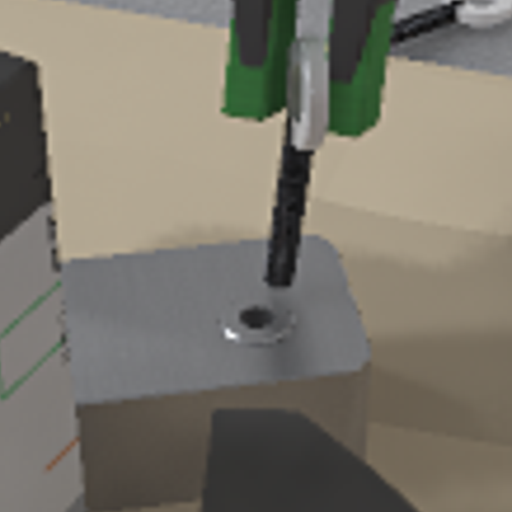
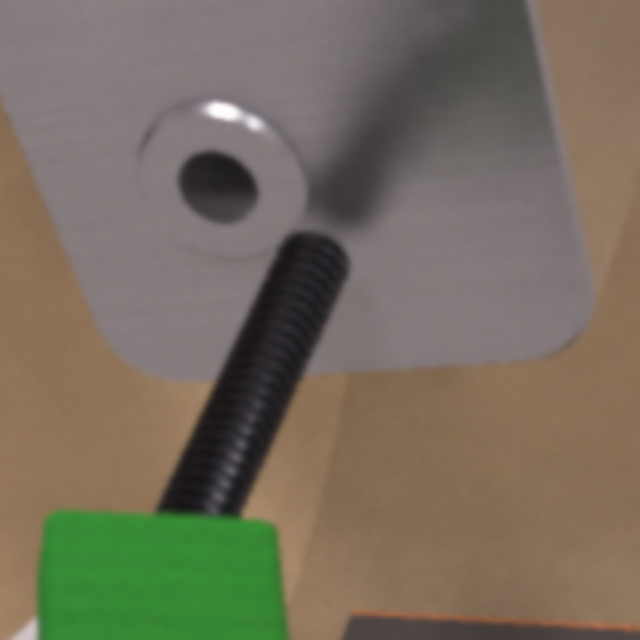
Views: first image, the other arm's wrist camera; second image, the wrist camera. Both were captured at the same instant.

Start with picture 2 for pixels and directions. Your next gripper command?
Tilt the held eye bolt's tail end 7 degrees nearer to the camera, pivoting on its leading end. Move the held eye bolt 7.7 mm to the left. Then push it straight in.
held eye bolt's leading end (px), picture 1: (278, 280)
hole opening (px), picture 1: (256, 317)
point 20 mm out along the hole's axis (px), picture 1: (255, 214)
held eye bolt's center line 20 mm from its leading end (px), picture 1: (293, 181)
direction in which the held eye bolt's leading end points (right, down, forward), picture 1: [-0.10, 0.73, 0.67]
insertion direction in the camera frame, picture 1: [0.01, 0.76, 0.65]
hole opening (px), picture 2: (218, 187)
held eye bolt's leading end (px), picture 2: (315, 257)
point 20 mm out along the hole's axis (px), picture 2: (109, 383)
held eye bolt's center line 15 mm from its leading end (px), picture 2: (237, 427)
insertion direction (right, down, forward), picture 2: [0.37, -0.74, 0.56]
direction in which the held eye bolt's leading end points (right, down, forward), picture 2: [0.38, -0.80, 0.46]
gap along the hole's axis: 2.0 mm
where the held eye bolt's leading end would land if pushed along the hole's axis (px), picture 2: (324, 238)
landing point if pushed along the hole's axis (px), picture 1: (278, 290)
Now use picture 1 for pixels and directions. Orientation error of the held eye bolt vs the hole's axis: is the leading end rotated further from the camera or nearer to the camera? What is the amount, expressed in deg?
further, 2 degrees
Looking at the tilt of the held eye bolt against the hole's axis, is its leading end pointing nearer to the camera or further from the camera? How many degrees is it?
further, 2 degrees
